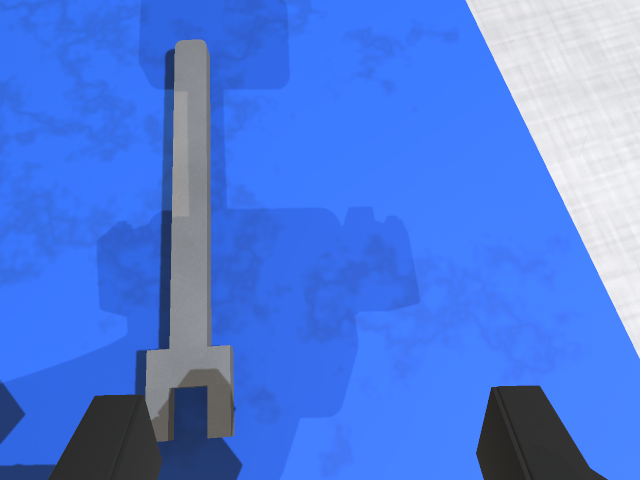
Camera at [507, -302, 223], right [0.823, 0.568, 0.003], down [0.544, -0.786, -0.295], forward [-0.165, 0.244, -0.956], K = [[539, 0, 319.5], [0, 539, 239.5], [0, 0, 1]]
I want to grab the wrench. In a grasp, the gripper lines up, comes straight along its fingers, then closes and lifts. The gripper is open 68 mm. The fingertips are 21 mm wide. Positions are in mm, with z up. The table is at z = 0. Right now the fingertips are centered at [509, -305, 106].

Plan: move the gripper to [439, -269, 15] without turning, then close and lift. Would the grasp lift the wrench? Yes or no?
Yes
